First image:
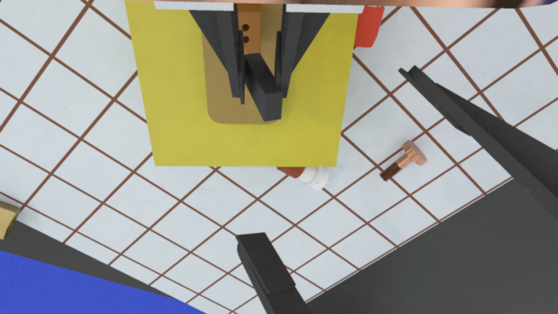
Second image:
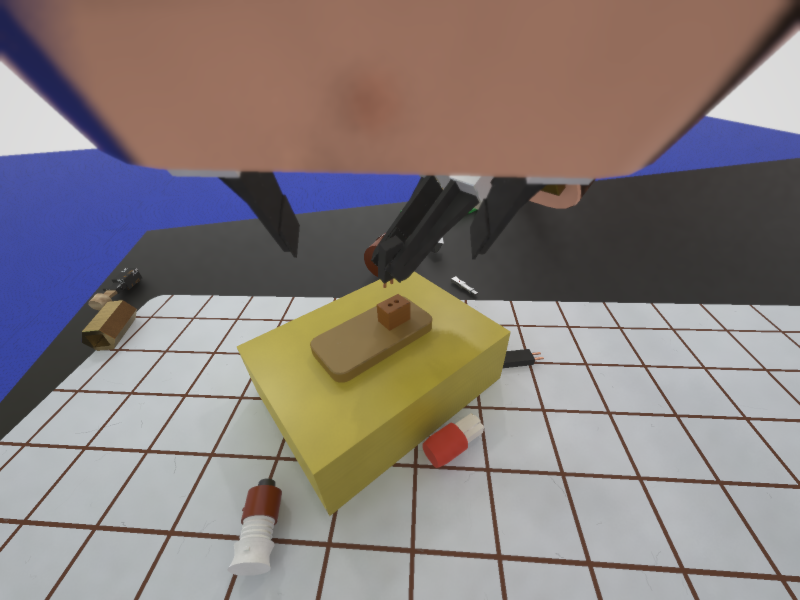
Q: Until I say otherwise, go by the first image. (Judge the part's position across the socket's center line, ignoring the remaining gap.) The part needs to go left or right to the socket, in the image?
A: Left

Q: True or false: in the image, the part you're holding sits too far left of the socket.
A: False

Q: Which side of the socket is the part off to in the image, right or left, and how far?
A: Right, 0.7 mm

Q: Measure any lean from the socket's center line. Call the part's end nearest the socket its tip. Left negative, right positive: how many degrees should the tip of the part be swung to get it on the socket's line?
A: 17°

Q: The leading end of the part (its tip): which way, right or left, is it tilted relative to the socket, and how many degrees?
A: Left, 17°

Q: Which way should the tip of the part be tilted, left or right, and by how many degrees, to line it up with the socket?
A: Right, 17 degrees

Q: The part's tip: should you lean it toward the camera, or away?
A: away

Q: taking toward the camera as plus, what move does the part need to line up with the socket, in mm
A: +3.2 mm
